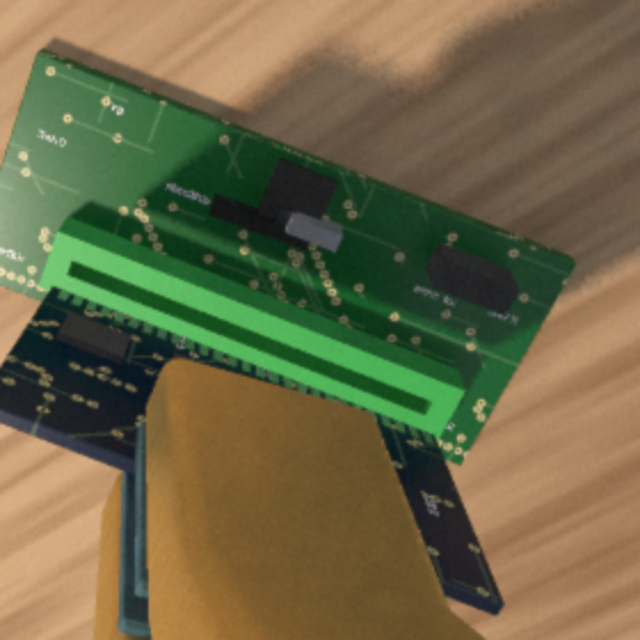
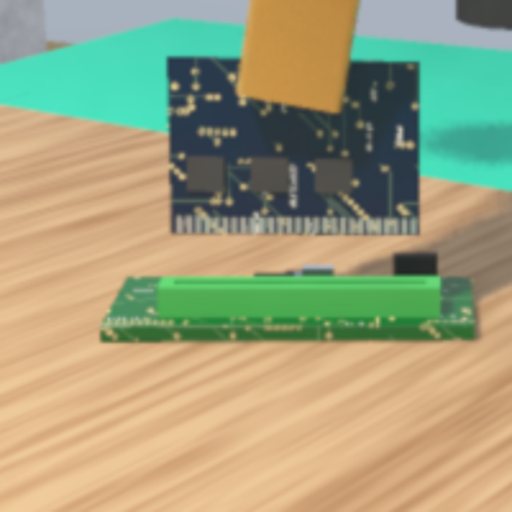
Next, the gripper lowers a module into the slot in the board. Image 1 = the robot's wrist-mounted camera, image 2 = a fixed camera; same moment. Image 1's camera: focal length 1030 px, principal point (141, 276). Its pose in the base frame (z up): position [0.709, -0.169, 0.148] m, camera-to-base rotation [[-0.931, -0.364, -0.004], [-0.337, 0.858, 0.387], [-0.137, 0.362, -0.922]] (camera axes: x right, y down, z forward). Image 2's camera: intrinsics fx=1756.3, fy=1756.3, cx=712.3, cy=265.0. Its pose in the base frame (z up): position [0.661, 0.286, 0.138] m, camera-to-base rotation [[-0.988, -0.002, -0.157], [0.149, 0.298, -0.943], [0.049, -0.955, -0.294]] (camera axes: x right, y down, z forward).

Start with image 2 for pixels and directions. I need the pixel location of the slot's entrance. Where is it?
(301, 282)
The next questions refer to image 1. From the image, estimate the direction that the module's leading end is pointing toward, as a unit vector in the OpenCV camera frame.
[0.10, -0.27, 0.96]
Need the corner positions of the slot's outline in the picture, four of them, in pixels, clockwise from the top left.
(71, 260), (433, 401), (425, 415), (66, 275)
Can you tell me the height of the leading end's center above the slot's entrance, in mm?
11.2 mm
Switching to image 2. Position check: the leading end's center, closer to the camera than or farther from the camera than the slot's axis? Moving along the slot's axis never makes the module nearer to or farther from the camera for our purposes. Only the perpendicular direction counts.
Farther
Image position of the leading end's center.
(296, 234)
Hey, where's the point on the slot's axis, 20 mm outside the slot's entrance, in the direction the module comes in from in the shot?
(300, 198)
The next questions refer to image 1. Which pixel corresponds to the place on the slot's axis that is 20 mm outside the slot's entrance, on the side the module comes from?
(242, 404)
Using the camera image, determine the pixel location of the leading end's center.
(241, 364)
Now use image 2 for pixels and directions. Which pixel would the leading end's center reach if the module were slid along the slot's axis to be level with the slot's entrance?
(297, 280)
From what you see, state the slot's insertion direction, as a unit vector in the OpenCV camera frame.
[-0.05, 0.95, 0.29]
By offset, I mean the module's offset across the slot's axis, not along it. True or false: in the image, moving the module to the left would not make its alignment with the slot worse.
False
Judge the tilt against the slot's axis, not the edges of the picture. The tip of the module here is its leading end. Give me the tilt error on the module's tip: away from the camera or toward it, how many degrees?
Toward the camera, 6°
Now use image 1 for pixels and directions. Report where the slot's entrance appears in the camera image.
(249, 338)
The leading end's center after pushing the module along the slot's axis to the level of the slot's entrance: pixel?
(245, 330)
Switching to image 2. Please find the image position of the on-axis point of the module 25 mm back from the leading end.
(295, 125)
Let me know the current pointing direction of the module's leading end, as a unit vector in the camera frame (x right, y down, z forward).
[-0.04, 0.98, 0.19]
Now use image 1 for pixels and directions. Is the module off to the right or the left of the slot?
It's off to the left.
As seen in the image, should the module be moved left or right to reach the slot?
Right
